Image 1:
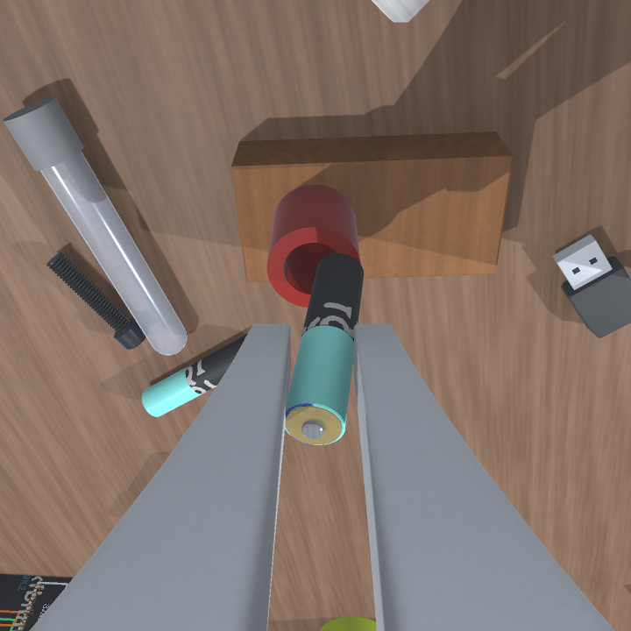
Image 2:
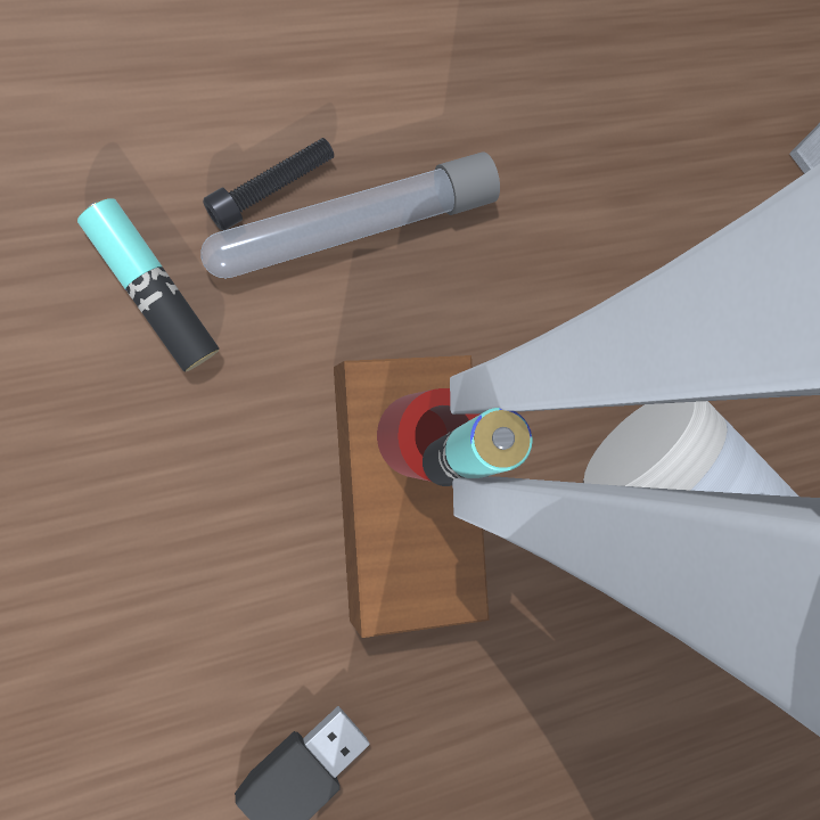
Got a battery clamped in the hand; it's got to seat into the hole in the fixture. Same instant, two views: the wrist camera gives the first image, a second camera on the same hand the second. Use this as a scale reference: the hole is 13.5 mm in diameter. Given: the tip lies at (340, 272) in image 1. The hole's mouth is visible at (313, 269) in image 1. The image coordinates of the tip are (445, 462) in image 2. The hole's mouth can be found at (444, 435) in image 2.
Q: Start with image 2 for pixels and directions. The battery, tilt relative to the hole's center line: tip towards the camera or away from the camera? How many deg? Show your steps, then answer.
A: Tip at (445, 462)
30 mm back along its center line: (480, 447)
If it were straight, that would be at (493, 468)
The difference has a component of 13.4 px towards the camera
At about 5.22 px/mm, that's 13.4 / 5.22 = 2.6 mm
Its rear end leans asin(2.6 / 30) = 5° that way, so its tip points away from the camera
=> 5° away
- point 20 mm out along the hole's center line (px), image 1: (312, 322)
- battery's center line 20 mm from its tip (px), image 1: (330, 331)
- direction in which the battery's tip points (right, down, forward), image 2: [-0.18, 0.16, 0.97]
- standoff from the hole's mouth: 0.8 mm
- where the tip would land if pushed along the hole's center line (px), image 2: (444, 462)
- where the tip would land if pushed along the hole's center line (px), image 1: (340, 270)
